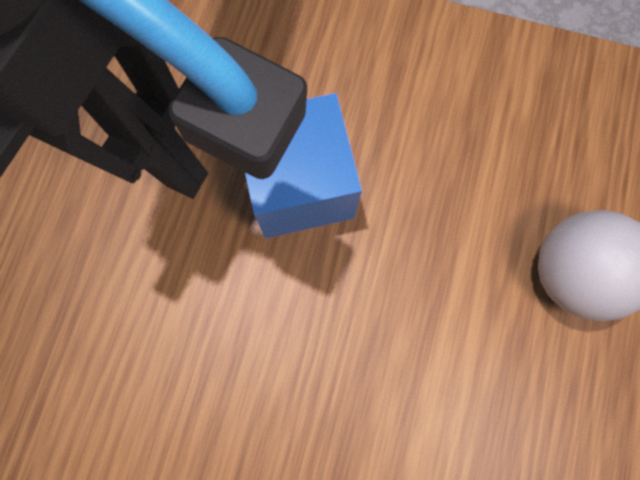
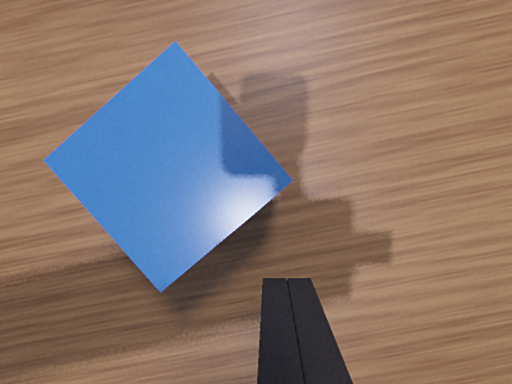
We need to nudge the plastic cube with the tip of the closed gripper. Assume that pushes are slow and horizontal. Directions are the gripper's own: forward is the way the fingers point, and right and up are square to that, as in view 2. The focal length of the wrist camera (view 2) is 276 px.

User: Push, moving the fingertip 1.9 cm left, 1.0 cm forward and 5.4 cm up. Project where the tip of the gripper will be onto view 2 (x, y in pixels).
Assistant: [235, 156]

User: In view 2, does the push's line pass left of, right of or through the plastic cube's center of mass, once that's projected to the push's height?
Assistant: Right of it

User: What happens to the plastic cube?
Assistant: It slides, and turns counterclockwise by about 35° (seen from above).
